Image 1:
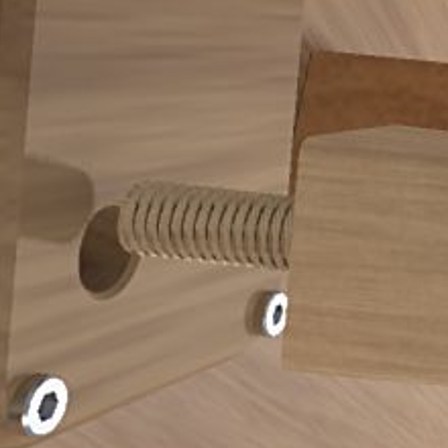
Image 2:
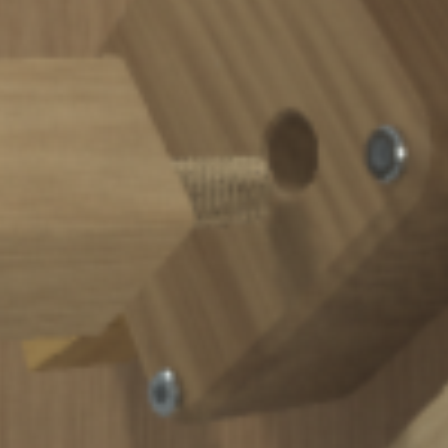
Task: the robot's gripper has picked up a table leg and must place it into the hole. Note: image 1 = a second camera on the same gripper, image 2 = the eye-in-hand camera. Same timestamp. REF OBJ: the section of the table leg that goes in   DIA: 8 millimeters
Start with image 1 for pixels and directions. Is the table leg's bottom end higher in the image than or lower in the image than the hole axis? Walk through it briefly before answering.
Tip at (139, 216), hole at (112, 249)
Gap along the axis ≈ 3.8 mm
Pushed straight in, it lands at (104, 212)
Its miss has a component of 35.8 px toward the top of the picture
Scale that way ≈ 9.69 px/mm
Offset = 35.8 / 9.69 = 3.7 mm
Answer: higher
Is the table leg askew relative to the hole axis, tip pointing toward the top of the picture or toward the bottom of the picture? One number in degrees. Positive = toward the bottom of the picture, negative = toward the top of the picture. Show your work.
Tip at (139, 216)
30 mm back along its center line: (419, 247)
If it were straight, that would be at (420, 246)
The difference has a component of 1.3 px toward the bottom of the picture
At about 9.81 px/mm, that's 1.3 / 9.81 = 0.1 mm
Its rear end leans asin(0.1 / 30) = 0° that way
Answer: 0
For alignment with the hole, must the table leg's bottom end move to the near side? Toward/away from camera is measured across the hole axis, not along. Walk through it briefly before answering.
Image 1: tip at (139, 216), hole at (112, 249)
Image 2: tip at (254, 189), hole at (289, 154)
Let g be the gap along the axis, d the offset away from image 1's camera, and s the offset downward in image 1
s ≈ -3.7 mm
In image 1 it looks 1.8 mm out along the axis: 0.85 g + 0.53 d + 0.01 s = 1.8
In image 2 it looks 3.9 mm across the axis (down is positive): -0.91 d - 0.42 s = 3.9
Solving: g = 3.8 mm, d = -2.6 mm
Answer: no
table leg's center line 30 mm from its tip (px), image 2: (51, 200)
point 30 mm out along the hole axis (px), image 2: (90, 162)
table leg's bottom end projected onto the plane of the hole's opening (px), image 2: (277, 188)
